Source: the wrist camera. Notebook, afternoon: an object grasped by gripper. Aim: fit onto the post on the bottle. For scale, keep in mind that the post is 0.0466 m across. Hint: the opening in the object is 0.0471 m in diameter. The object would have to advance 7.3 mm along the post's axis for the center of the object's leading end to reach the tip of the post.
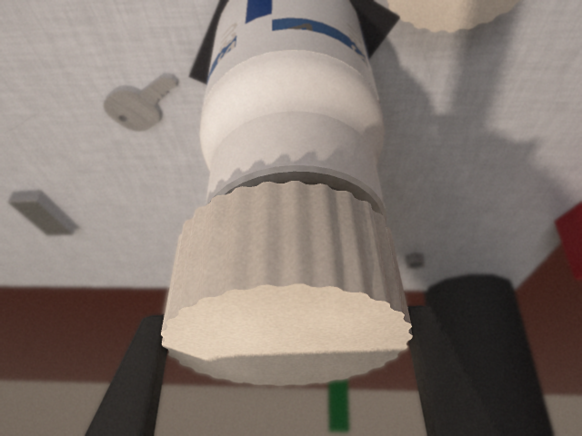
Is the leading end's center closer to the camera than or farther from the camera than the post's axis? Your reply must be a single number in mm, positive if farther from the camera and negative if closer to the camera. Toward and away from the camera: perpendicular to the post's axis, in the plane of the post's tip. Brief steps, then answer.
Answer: Leading end at x=285, y=254, post at x=295, y=233
Gap along the axis ≈ 7.3 mm
Pushed straight on, it lands at x=285, y=230
Its miss has a component of 3.6 px closer to the camera
Scale that way ≈ 2.36 px/mm
Offset = 3.6 / 2.36 = 1.5 mm
Final answer: -1.5

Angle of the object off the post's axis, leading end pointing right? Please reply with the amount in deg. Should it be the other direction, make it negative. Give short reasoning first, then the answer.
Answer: Leading end at x=285, y=254
20 mm back along its center line: x=287, y=332
If it were straight, that would be at x=286, y=332
The difference has a component of 0.2 px right
At about 4.73 px/mm, that's 0.2 / 4.73 = 0.0 mm
Its back end leans asin(0.0 / 20) = 0° that way
Final answer: 0

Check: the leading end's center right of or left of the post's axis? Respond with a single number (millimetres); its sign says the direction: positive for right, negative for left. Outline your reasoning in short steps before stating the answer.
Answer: Leading end at x=285, y=254, post at x=295, y=233
Gap along the axis ≈ 7.3 mm
Pushed straight on, it lands at x=285, y=230
Its miss has a component of 9.5 px left
Scale that way ≈ 3.94 px/mm
Offset = 9.5 / 3.94 = 2.4 mm
Final answer: -2.4

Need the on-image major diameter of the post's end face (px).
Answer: 177 px

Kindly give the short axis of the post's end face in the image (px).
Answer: 106 px

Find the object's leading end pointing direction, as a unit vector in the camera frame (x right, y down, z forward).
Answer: [-0.02, -0.77, 0.63]
